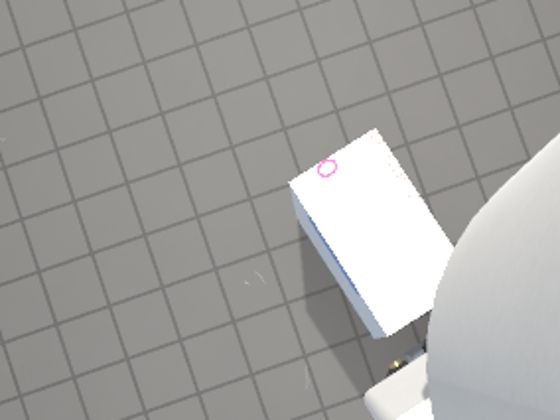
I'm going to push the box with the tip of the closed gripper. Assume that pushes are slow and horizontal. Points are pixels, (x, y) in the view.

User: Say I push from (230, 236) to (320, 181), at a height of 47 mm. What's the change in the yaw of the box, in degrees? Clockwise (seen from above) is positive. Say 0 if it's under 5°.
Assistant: 27
